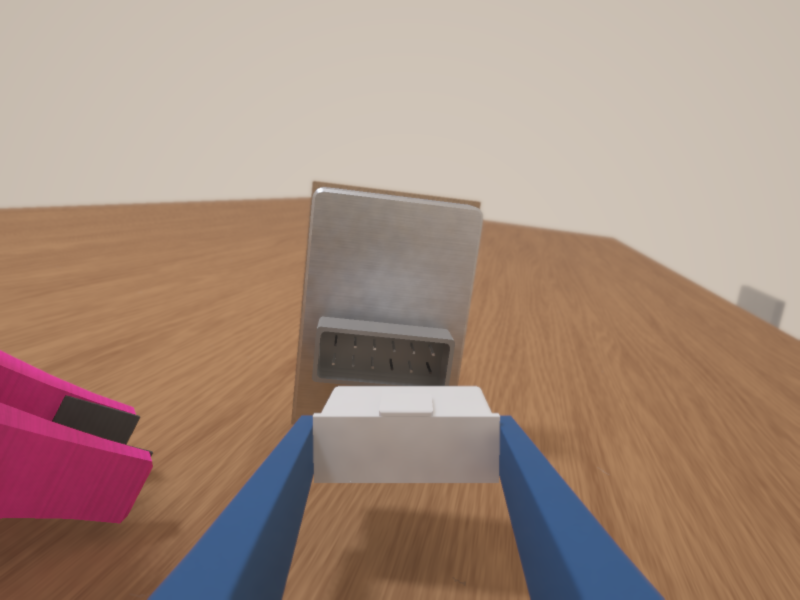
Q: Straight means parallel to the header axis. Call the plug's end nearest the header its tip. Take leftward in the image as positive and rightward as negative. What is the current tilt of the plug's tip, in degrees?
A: -4°
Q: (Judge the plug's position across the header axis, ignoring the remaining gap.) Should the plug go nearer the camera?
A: Yes
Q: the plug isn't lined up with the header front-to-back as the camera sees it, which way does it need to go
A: forward, toward the camera
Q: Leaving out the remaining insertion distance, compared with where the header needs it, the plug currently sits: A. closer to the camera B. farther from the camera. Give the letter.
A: B
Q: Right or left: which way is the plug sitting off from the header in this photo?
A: right
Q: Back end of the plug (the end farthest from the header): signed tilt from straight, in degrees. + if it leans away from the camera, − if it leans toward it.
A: -8°
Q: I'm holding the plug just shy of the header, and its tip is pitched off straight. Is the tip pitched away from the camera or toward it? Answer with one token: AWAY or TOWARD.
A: AWAY
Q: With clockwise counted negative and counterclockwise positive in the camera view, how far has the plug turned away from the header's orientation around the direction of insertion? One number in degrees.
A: +7°
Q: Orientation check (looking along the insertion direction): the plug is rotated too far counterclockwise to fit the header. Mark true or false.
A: True
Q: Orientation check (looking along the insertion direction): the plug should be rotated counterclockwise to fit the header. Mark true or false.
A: False
